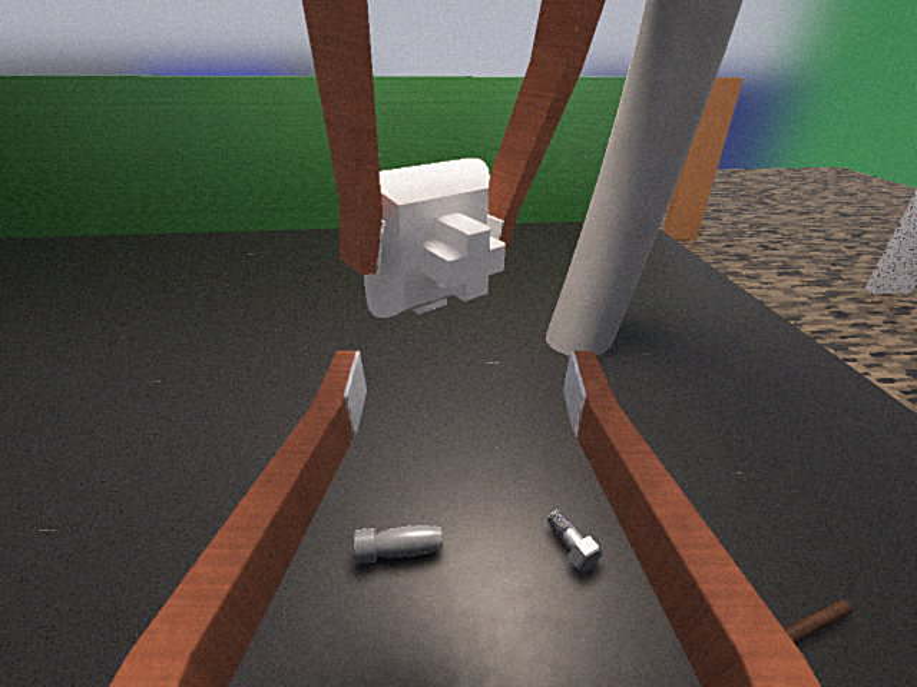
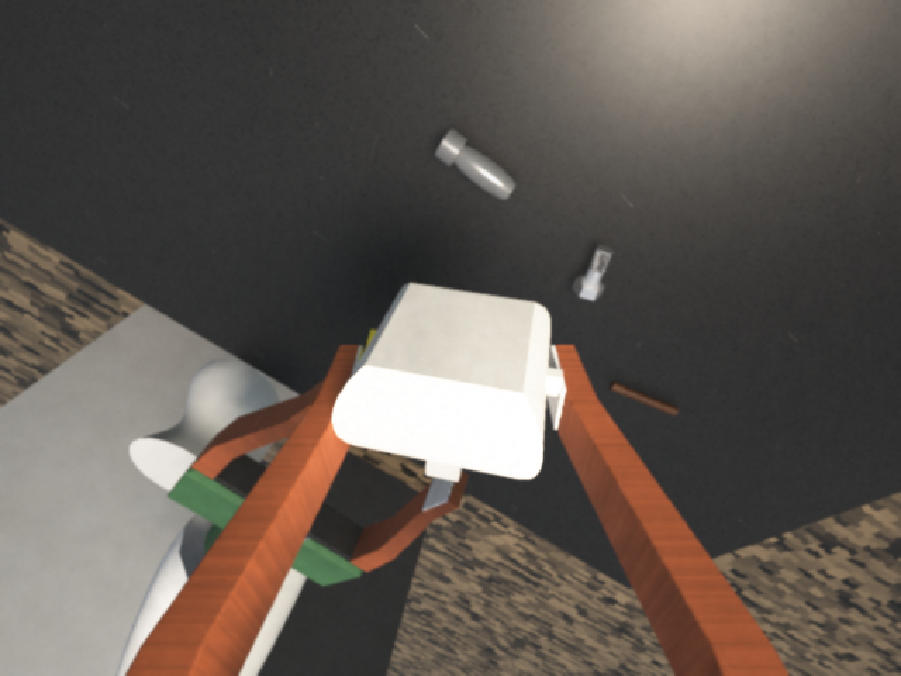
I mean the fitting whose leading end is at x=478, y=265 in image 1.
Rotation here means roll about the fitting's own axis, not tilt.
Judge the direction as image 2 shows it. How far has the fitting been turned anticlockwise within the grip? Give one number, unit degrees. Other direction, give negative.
-12
